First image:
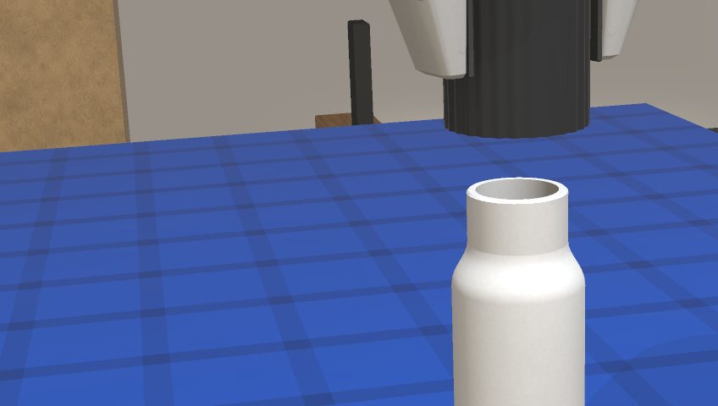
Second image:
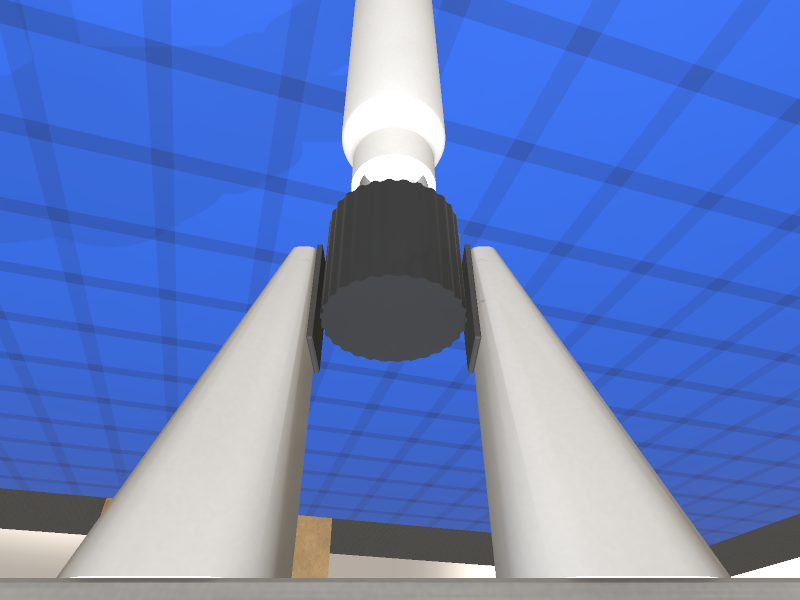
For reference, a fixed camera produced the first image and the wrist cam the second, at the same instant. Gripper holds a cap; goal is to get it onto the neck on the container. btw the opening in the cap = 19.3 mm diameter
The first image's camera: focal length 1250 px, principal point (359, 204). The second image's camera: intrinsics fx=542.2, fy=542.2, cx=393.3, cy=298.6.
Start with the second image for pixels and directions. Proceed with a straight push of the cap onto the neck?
Yes. It's lined up and straight, so guide it straight on.
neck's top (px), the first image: (516, 188)
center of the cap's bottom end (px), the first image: (516, 123)
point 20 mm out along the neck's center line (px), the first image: (515, 75)
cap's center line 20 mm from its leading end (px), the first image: (515, 6)
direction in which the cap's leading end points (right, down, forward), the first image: [0.04, 0.97, 0.26]
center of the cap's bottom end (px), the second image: (393, 229)
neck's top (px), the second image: (393, 190)
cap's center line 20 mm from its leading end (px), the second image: (393, 310)
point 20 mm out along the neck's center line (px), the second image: (393, 261)
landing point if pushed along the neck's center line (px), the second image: (393, 190)
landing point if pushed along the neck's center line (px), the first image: (516, 188)
